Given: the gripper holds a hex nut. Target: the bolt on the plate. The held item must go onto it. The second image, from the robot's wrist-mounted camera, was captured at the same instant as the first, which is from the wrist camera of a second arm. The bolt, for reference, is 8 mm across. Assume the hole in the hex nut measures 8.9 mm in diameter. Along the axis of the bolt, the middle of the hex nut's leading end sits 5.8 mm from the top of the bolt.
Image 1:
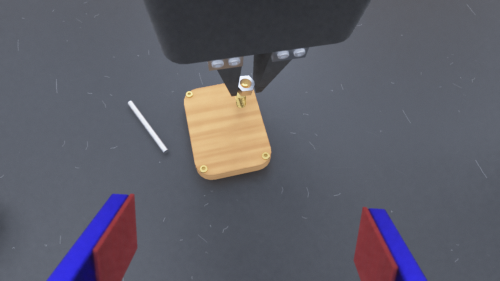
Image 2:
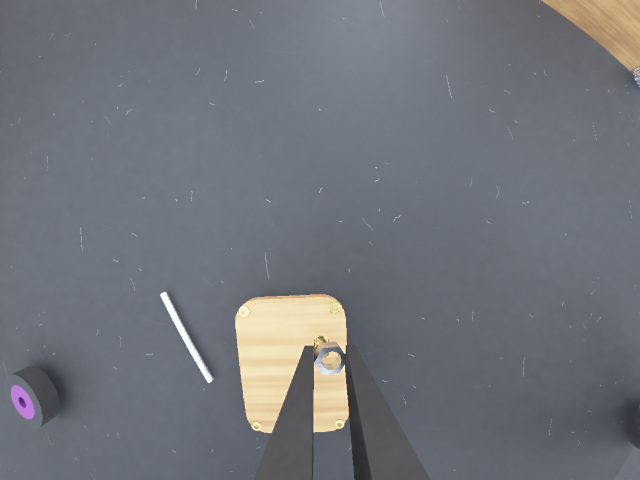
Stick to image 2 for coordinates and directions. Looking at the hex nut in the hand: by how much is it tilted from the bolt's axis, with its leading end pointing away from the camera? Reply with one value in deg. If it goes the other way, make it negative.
-4
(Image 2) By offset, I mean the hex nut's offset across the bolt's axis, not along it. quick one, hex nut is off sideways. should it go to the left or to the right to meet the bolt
to the left
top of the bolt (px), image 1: [240, 93]
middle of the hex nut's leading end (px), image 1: [244, 88]
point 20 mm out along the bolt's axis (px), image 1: [239, 77]
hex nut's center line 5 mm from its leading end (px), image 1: [245, 84]
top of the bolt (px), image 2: [321, 350]
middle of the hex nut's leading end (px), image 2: [328, 354]
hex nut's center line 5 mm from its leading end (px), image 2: [330, 359]
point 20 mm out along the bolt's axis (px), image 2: [322, 366]
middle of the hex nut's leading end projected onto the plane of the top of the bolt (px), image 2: [327, 350]
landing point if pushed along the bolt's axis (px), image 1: [244, 93]
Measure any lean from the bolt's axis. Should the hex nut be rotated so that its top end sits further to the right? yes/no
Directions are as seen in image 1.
no
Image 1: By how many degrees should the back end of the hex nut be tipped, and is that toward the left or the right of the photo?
10°, toward the left.
